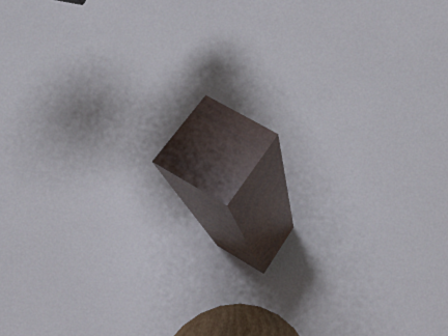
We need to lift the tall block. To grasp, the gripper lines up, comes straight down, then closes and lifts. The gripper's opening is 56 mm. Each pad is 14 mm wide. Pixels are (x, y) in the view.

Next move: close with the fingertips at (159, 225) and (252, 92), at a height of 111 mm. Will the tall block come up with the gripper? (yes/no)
no
